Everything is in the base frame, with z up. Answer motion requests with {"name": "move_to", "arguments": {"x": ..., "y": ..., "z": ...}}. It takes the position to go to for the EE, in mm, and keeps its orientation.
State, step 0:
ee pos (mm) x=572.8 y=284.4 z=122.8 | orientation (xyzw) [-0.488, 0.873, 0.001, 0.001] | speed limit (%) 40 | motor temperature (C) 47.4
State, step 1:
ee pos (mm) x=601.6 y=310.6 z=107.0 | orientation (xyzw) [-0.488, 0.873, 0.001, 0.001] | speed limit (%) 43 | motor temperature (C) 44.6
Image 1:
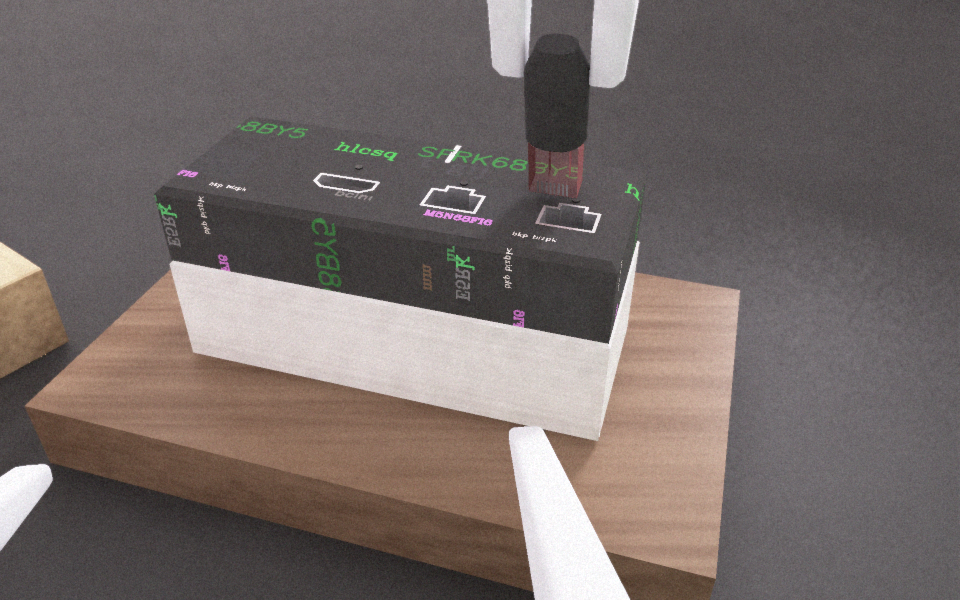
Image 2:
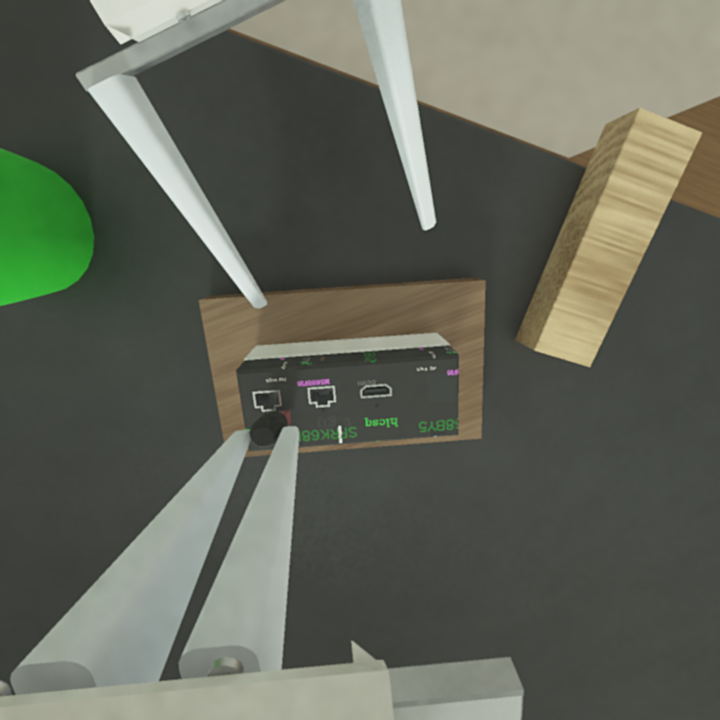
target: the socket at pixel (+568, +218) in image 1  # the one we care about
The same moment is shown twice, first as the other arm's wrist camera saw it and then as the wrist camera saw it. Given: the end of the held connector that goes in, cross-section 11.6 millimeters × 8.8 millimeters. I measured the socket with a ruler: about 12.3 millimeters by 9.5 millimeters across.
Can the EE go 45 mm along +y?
{"name": "move_to", "arguments": {"x": 601.6, "y": 355.6, "z": 107.0}}
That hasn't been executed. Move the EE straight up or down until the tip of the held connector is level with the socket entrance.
{"name": "move_to", "arguments": {"x": 601.6, "y": 310.6, "z": 104.5}}
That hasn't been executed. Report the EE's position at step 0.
x=572.8 y=284.4 z=122.8
